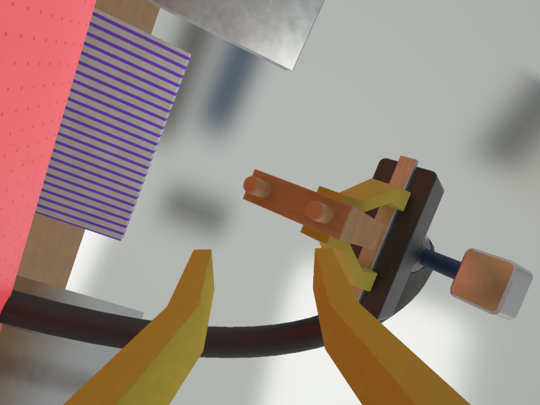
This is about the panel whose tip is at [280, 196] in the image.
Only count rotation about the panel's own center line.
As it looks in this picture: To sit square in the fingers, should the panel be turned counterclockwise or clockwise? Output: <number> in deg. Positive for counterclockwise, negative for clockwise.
0
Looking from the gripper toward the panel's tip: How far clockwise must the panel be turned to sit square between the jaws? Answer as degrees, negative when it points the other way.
0
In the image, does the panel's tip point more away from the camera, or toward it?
toward
